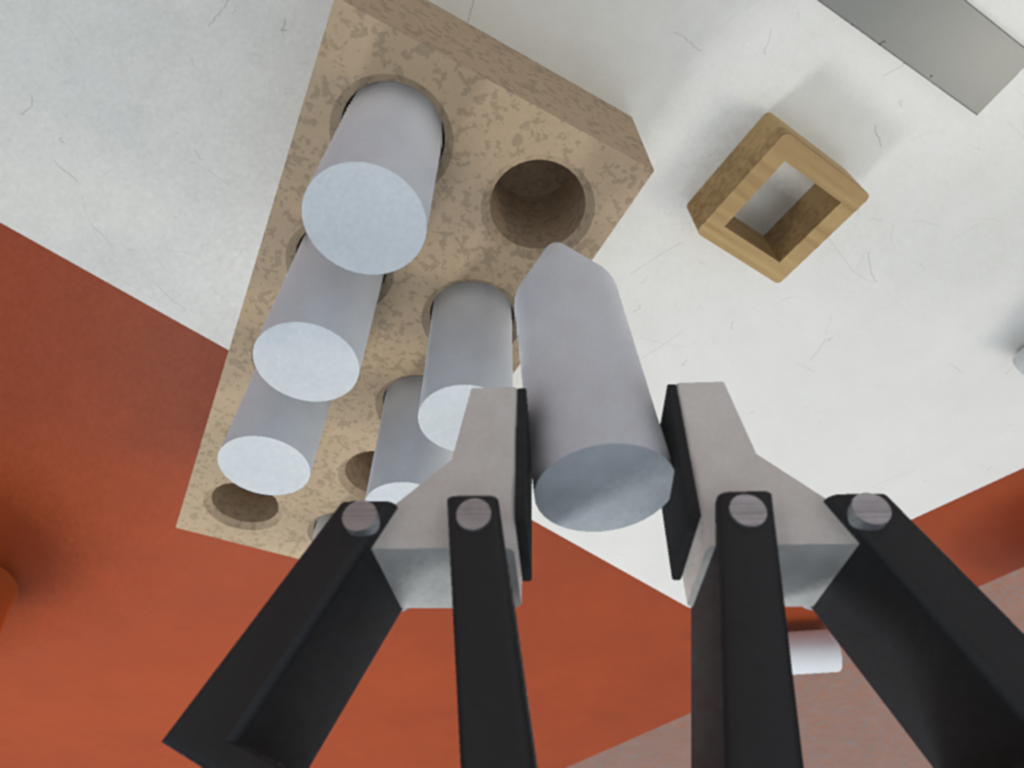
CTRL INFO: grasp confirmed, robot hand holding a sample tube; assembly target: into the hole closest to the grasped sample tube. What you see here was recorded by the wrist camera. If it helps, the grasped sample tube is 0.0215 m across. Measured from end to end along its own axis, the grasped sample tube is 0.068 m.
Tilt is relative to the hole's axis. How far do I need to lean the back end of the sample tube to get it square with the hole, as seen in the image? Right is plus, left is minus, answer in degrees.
-2.6°
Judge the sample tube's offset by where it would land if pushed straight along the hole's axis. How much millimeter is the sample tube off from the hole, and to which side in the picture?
3 mm to the right
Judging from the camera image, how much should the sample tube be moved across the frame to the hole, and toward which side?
3 mm toward the left
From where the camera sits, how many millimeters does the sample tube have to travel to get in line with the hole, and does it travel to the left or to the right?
3 mm, to the left
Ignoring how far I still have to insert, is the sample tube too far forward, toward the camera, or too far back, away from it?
It's too far back.
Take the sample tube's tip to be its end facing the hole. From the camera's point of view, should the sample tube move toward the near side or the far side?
Toward the near side.
